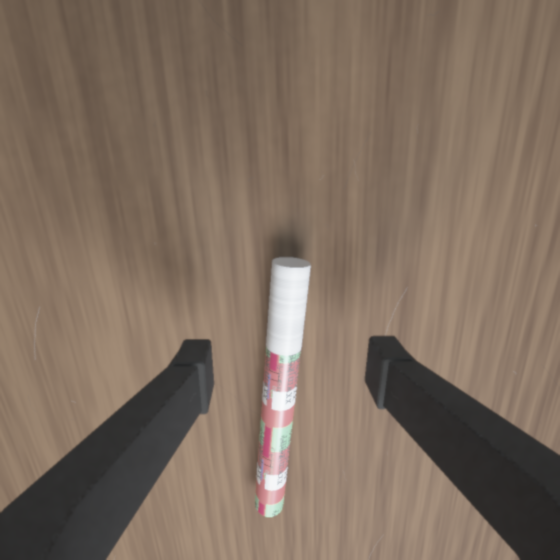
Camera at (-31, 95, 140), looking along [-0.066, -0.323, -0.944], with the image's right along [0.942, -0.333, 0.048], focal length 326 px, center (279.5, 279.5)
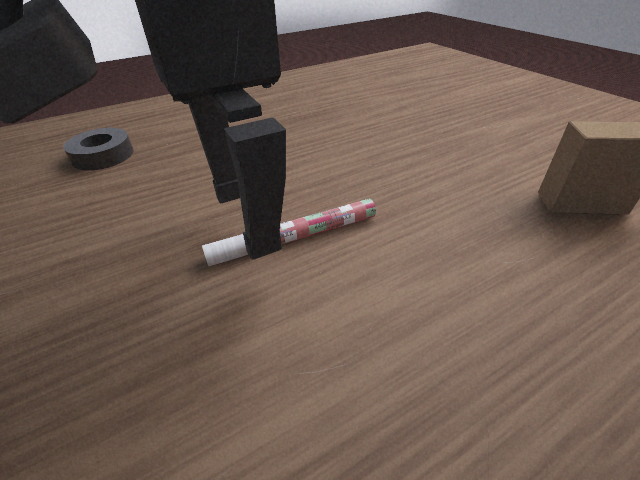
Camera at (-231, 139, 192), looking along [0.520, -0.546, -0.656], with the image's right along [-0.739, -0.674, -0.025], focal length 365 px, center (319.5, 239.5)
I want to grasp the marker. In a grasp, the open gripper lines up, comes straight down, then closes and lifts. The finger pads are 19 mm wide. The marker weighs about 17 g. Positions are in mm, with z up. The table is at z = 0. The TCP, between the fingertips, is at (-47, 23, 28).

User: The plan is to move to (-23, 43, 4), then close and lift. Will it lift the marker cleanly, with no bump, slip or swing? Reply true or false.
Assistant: true

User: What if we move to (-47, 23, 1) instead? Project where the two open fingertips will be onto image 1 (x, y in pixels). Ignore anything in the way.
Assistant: (221, 329) and (349, 327)
